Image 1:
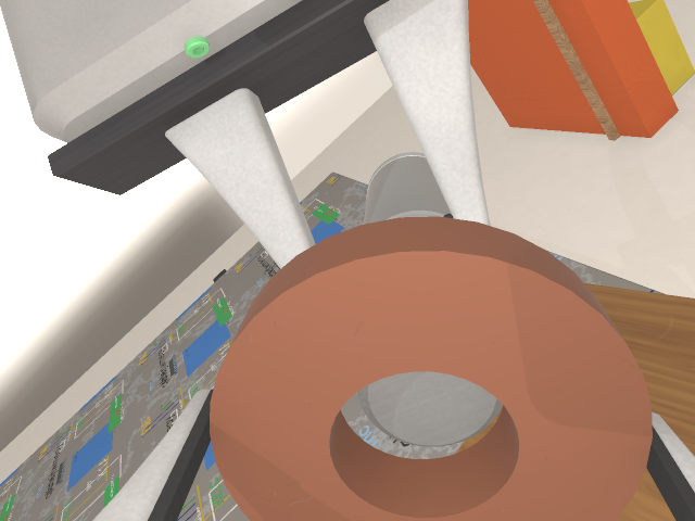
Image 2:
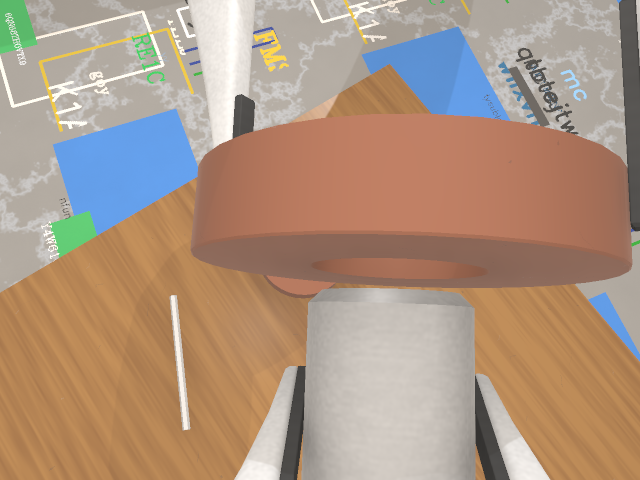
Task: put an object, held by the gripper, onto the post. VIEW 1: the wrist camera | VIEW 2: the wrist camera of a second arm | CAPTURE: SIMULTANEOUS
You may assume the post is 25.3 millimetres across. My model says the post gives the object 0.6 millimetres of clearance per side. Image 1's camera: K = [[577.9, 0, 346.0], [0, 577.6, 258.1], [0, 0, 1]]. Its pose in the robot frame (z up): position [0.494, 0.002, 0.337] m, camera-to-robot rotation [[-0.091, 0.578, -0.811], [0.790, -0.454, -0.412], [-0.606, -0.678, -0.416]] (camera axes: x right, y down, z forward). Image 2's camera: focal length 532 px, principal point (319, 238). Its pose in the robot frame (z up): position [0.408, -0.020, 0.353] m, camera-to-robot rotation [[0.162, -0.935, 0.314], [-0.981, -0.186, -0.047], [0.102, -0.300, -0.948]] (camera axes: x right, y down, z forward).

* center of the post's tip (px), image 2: (389, 292)
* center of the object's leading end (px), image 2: (397, 270)

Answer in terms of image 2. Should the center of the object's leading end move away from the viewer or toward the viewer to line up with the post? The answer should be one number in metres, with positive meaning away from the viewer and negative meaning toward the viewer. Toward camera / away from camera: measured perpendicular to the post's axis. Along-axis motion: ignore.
+0.0029
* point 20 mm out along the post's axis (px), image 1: (441, 485)
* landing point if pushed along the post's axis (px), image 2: (397, 291)
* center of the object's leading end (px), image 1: (419, 395)

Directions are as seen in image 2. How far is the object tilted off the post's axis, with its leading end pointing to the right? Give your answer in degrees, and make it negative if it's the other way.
-1
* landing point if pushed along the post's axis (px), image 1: (419, 383)
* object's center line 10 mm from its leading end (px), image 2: (399, 205)
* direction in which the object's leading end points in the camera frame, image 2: [-0.05, 0.99, -0.16]

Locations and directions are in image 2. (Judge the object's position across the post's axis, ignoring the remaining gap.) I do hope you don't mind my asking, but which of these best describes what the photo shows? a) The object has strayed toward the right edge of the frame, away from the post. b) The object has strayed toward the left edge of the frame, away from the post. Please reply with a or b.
a

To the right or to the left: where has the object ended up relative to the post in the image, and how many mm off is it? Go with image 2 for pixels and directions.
To the right, 1.2 mm
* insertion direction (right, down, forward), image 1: [0.07, -0.39, 0.92]
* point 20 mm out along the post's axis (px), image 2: (391, 167)
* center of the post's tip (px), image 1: (431, 395)
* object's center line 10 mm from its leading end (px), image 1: (422, 439)

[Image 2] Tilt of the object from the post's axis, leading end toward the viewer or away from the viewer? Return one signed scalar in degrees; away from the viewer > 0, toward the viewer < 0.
-1

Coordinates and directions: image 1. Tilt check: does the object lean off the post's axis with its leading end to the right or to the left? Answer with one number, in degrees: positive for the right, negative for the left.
+1
